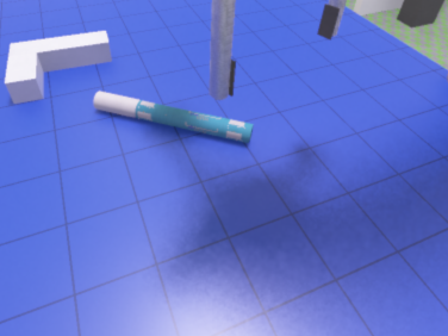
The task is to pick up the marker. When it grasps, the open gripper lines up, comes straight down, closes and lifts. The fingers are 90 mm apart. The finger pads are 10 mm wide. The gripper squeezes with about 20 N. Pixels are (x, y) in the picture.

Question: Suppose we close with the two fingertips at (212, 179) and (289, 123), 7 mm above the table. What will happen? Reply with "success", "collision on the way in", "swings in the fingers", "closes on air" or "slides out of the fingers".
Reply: closes on air
